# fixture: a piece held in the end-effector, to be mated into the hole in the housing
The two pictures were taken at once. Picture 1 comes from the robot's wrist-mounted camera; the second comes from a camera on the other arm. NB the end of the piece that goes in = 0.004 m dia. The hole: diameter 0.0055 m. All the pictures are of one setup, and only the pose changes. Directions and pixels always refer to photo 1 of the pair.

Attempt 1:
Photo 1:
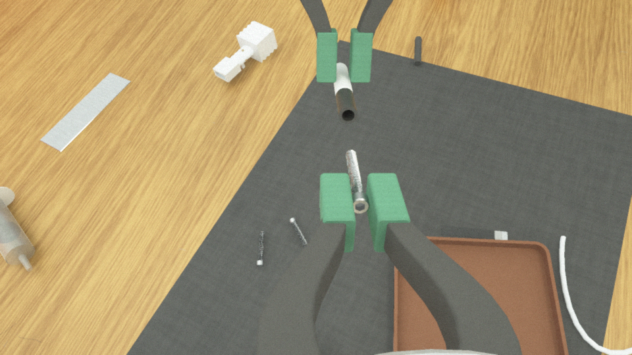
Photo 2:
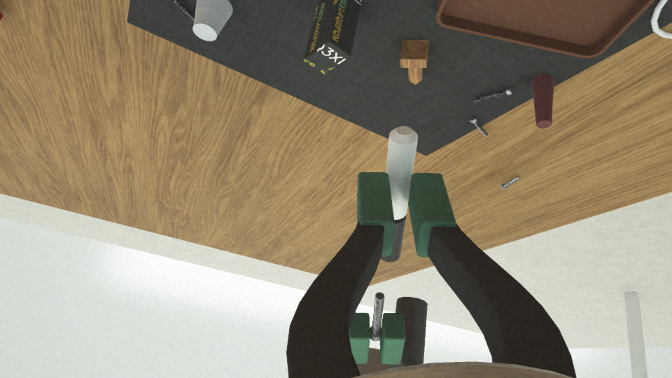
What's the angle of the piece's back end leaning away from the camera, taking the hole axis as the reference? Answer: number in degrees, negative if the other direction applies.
0

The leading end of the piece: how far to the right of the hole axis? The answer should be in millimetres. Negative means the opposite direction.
-1.7
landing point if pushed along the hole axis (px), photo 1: (344, 118)

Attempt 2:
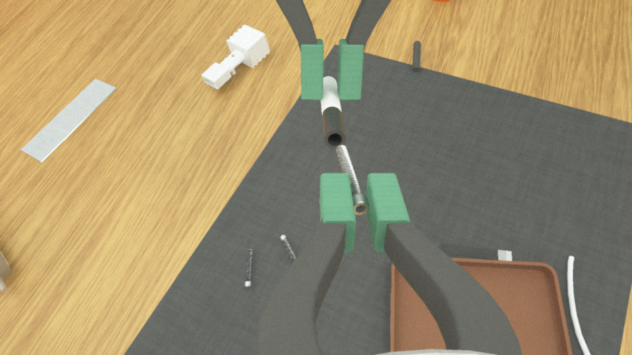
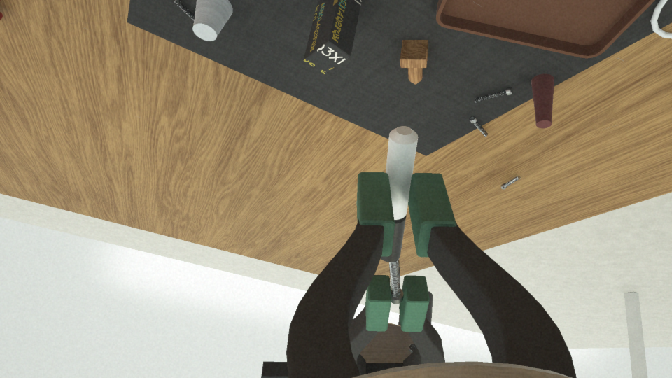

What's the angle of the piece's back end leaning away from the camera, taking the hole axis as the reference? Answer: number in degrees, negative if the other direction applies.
7

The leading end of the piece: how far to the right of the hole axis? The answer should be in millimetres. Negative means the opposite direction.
2.0
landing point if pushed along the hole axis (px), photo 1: (340, 142)

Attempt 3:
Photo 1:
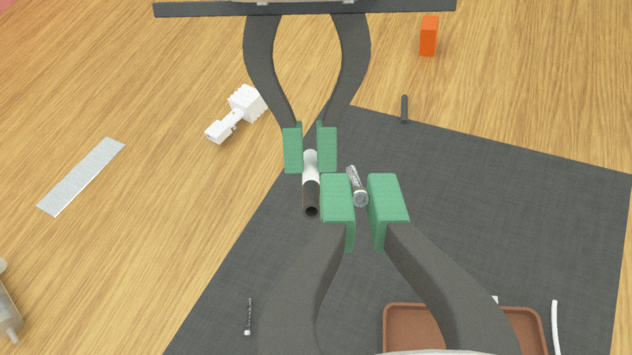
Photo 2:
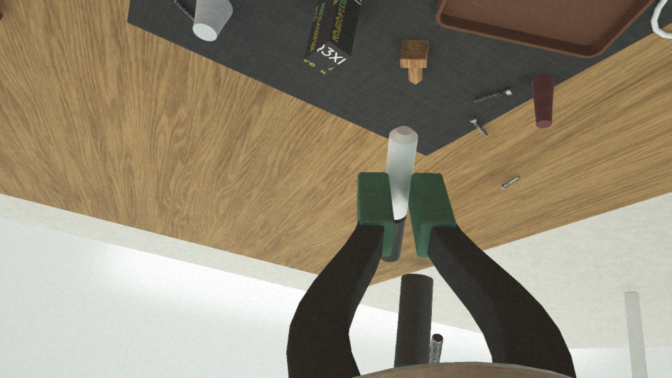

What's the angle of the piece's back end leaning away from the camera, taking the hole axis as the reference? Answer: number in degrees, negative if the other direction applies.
-12

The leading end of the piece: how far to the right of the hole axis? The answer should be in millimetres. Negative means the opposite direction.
17.6
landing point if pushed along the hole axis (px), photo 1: (348, 155)

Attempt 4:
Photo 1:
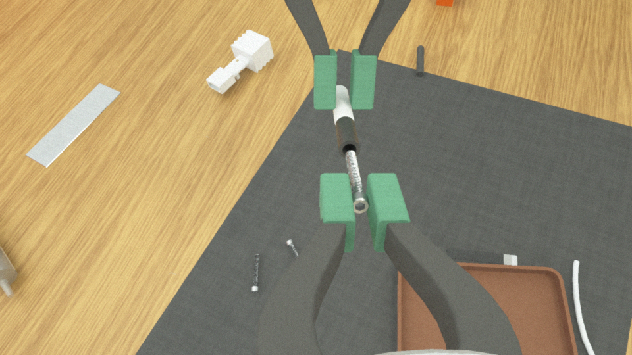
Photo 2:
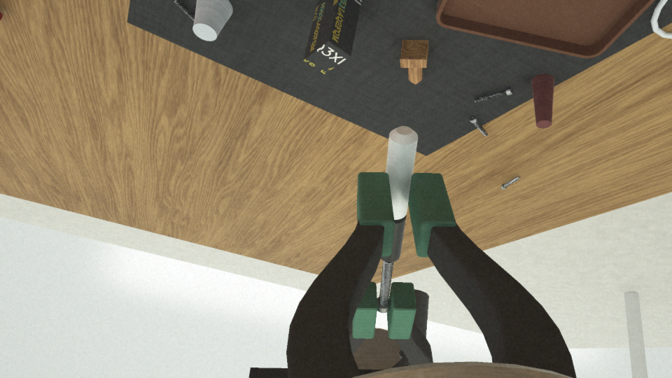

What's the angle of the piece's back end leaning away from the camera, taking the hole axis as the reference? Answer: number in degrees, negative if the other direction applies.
0

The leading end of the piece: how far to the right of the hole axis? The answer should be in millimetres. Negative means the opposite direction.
0.1
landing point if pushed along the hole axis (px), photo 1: (349, 149)
